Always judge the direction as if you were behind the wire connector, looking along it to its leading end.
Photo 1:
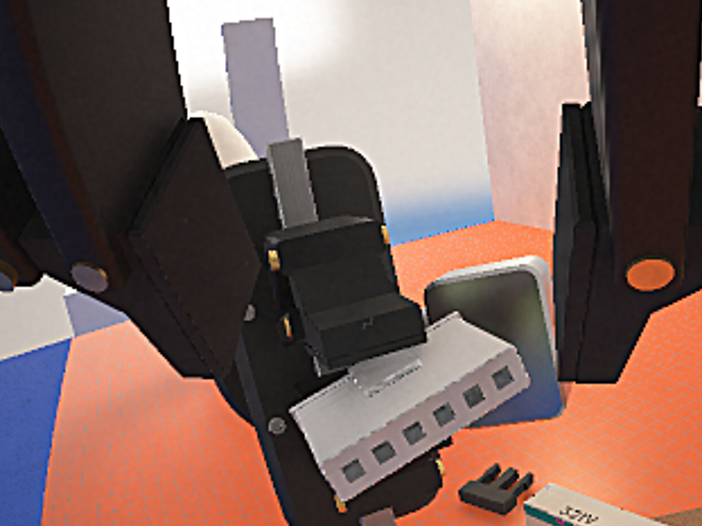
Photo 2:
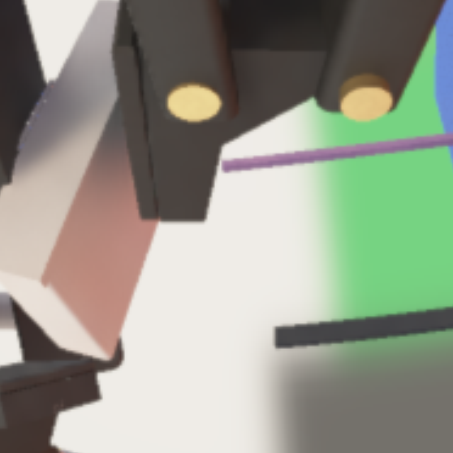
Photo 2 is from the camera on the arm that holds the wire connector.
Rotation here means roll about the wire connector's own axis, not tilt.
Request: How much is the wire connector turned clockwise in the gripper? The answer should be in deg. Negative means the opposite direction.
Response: 15
